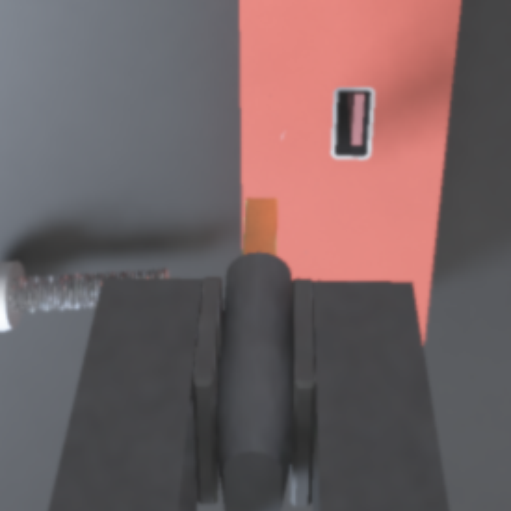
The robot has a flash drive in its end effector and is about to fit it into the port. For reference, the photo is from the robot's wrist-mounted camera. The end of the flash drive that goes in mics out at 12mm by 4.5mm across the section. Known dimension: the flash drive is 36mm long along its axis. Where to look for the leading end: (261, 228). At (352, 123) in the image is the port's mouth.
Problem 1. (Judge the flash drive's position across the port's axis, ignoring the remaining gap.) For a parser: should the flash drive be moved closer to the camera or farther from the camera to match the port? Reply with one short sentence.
It should be moved closer to the camera.

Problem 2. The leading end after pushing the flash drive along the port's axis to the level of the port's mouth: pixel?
(263, 175)

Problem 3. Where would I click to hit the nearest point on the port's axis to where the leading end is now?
(357, 174)

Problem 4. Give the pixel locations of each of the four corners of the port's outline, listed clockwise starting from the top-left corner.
(337, 89), (371, 90), (367, 156), (334, 156)

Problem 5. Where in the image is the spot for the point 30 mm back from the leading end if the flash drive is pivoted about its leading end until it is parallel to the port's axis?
(255, 434)
